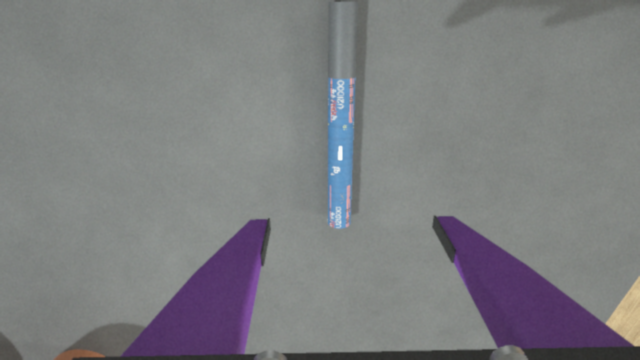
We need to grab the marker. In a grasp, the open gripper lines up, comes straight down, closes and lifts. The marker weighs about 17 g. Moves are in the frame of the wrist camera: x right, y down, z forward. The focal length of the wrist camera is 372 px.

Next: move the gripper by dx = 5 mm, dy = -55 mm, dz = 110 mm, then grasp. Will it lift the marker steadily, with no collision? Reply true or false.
false

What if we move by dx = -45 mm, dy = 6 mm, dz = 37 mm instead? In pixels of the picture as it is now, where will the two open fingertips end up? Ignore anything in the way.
(167, 228) and (288, 226)

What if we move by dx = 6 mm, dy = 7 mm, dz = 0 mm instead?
(291, 248) and (453, 245)

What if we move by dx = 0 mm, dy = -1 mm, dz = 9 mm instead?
(274, 216) and (424, 213)

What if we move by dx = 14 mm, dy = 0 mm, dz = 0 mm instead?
(320, 223) and (482, 221)
